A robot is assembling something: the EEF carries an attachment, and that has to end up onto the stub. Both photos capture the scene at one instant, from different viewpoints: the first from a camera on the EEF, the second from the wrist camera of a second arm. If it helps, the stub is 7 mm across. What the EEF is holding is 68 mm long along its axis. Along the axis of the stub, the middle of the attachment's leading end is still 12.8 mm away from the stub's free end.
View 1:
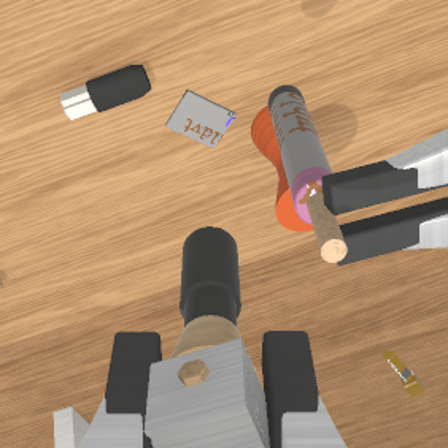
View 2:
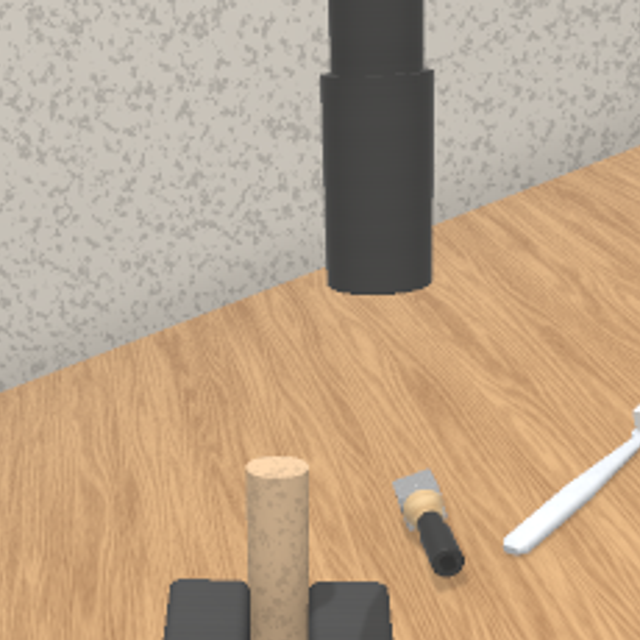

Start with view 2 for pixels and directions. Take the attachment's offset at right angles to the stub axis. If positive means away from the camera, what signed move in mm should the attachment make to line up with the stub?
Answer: -31 mm
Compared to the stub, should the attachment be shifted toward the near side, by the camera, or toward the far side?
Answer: Toward the near side, 31 mm.
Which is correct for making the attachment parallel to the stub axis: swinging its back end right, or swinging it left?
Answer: Right
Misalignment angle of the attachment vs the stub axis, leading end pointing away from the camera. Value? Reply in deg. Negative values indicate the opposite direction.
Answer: -1
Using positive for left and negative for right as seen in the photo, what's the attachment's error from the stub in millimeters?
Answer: -12 mm
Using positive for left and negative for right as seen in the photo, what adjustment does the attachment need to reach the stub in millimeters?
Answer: +12 mm
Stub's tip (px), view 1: x=333, y=251
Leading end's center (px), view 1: x=210, y=250
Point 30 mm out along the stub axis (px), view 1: x=353, y=310
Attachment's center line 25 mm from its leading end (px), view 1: x=210, y=308
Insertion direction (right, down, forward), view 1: [-0.04, -0.61, 0.79]
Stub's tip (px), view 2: x=277, y=466
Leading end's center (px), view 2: x=379, y=284
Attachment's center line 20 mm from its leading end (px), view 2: x=377, y=111
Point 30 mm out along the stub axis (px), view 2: x=275, y=176
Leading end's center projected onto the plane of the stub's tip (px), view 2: x=376, y=383
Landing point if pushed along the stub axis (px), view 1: x=209, y=228
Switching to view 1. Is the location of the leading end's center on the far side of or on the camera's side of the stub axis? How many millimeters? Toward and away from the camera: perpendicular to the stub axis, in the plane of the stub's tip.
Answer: 13 mm to the camera's side
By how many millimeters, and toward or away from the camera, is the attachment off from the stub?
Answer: 13 mm toward the camera.
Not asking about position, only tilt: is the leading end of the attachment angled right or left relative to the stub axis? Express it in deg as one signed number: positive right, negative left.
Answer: 1
